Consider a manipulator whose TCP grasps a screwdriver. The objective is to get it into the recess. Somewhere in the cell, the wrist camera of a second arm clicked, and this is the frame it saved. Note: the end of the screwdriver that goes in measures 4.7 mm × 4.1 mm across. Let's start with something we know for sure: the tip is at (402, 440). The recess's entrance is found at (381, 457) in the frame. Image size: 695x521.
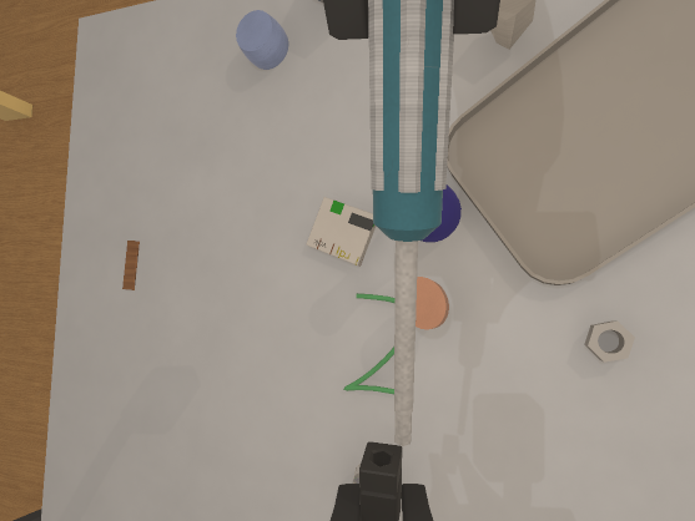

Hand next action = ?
Twist the screwdriver 2° clockwise, as seen from its back end. Move the screwdriver 5.6 mm to the left. Then push it straight in.
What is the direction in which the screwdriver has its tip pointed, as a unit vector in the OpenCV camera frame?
[0.01, 0.92, 0.39]
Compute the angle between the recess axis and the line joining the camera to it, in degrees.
45°
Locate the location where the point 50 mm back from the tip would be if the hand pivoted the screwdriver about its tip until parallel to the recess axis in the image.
(406, 253)
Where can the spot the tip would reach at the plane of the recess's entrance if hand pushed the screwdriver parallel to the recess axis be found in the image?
(402, 456)
